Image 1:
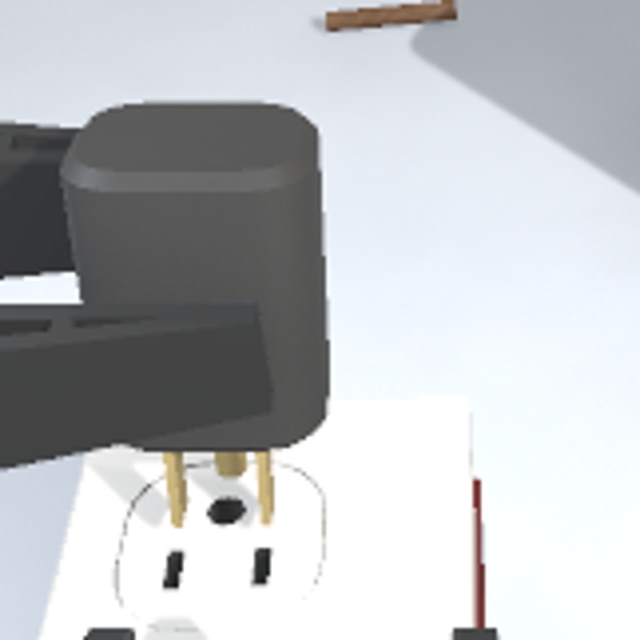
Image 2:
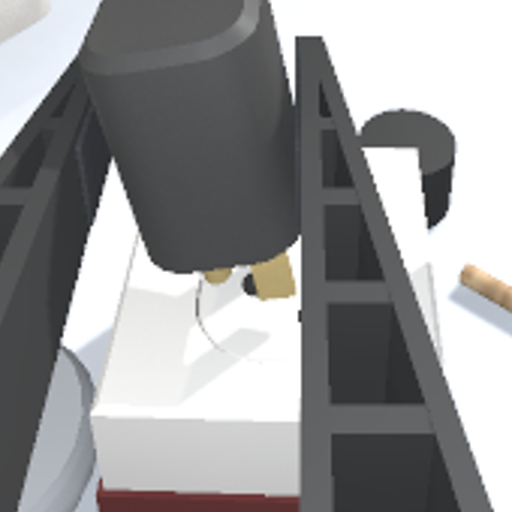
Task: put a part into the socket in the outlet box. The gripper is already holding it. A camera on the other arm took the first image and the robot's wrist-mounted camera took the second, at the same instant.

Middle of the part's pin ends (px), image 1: [228, 494]
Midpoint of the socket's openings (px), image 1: [221, 541]
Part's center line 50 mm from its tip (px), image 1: [196, 176]
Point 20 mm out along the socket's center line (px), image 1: [197, 443]
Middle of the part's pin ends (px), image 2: [251, 271]
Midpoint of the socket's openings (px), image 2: [291, 284]
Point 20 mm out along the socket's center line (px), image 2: [290, 201]
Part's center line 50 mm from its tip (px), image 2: [181, 30]
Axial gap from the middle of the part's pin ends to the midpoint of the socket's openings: 0.24 cm
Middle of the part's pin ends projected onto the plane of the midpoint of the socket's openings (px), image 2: [252, 280]
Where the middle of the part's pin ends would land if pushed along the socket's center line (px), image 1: [230, 505]

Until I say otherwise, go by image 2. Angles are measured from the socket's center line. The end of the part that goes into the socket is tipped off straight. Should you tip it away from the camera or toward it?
away

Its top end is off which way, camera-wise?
Away from the camera.

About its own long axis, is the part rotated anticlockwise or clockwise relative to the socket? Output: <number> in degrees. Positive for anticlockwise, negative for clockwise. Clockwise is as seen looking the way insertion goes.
+2

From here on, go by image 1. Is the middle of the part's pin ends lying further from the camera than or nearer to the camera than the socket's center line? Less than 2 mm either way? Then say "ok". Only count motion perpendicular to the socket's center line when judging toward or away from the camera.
Further

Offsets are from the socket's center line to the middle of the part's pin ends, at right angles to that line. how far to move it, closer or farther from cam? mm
closer, 6.5 mm
